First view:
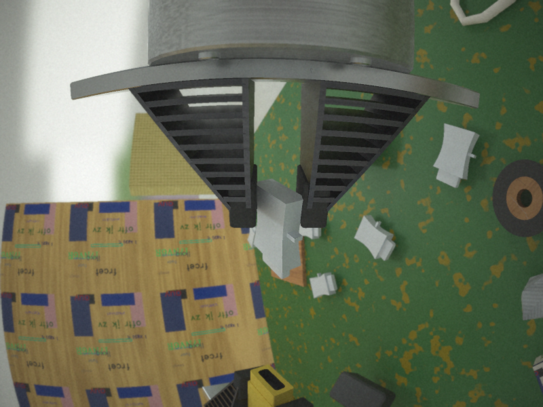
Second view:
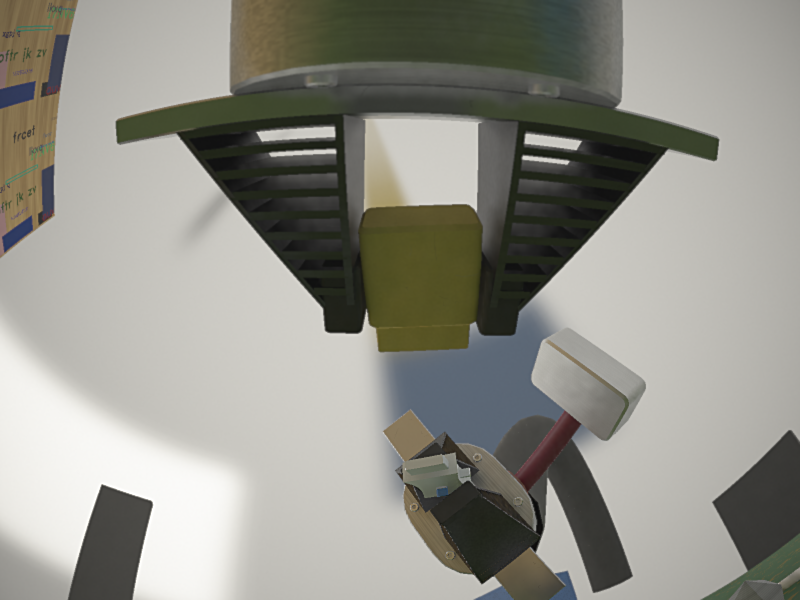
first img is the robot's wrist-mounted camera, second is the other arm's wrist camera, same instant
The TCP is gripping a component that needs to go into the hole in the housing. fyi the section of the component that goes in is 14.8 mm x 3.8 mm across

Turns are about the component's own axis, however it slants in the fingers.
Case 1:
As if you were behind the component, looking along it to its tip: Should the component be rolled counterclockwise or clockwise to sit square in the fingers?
Clockwise
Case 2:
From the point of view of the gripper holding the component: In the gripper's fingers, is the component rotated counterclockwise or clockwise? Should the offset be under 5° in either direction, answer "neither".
Counterclockwise
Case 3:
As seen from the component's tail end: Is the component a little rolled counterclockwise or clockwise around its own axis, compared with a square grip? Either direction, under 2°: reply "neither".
Counterclockwise
